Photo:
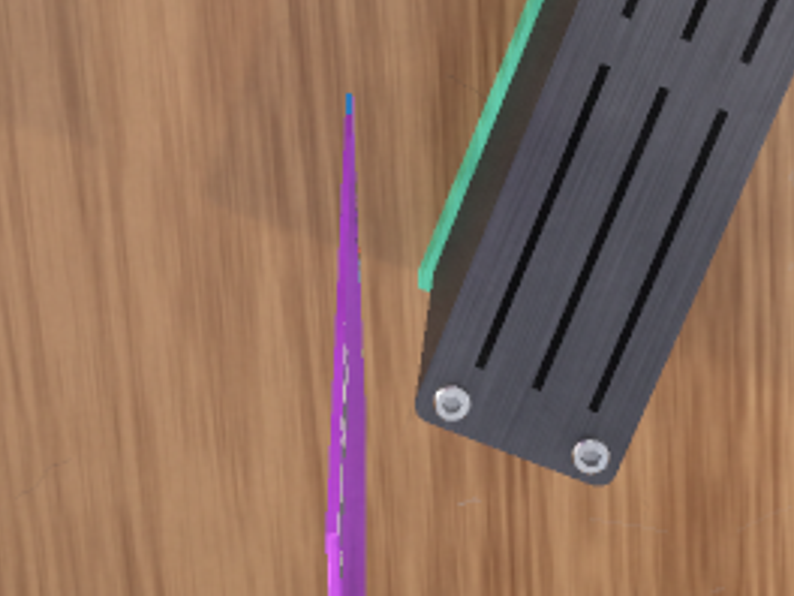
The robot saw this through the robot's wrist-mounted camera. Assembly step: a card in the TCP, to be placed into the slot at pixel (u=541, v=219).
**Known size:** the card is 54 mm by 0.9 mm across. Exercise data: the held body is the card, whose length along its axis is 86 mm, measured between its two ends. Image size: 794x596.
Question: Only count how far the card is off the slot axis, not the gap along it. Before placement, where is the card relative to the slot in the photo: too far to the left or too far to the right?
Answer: It's too far to the left.

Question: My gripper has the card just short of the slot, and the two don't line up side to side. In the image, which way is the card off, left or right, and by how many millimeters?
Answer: Left, 27.4 mm

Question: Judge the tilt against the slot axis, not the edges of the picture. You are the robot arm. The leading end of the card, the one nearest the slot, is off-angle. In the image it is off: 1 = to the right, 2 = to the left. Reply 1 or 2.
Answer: 2

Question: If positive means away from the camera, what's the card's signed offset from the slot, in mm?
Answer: +3.9 mm

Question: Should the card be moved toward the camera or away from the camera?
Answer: toward the camera

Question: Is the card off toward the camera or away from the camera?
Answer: away from the camera

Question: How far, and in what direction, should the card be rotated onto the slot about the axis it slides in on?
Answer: 22.2 degrees clockwise

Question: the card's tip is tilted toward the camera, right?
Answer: yes

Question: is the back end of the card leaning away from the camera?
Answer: yes
